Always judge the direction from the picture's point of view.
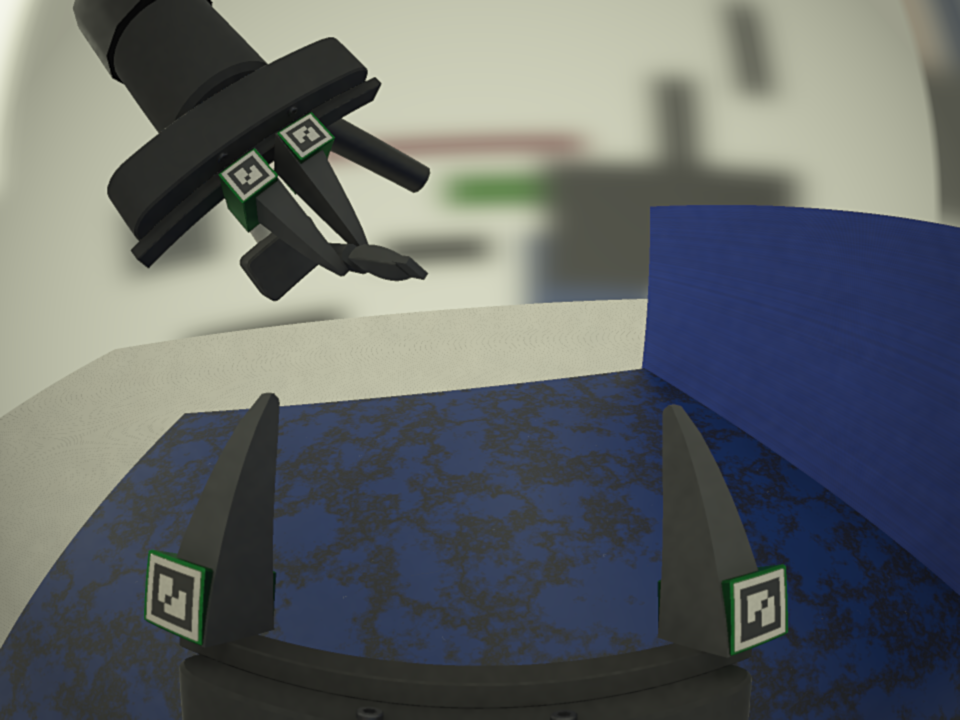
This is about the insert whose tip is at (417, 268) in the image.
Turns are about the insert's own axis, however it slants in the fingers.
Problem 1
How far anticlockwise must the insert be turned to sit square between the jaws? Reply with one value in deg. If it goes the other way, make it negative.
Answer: -17
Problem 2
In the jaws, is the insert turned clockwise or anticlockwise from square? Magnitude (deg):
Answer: 17° anticlockwise
